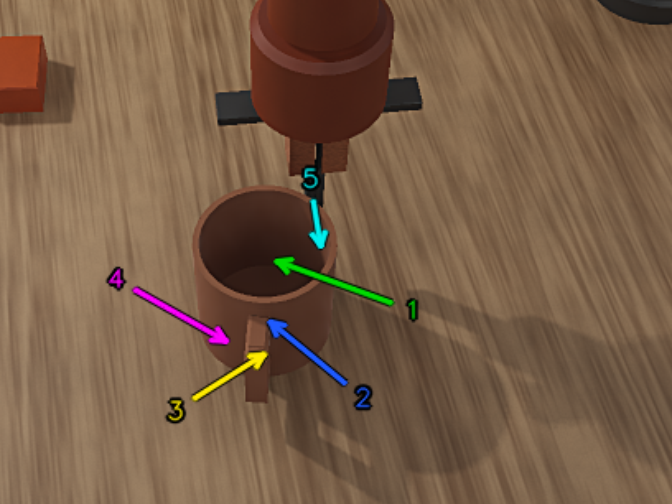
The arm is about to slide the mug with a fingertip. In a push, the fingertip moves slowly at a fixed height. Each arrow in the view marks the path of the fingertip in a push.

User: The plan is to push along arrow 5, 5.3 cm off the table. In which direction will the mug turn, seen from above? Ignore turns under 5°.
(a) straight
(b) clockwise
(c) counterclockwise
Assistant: b
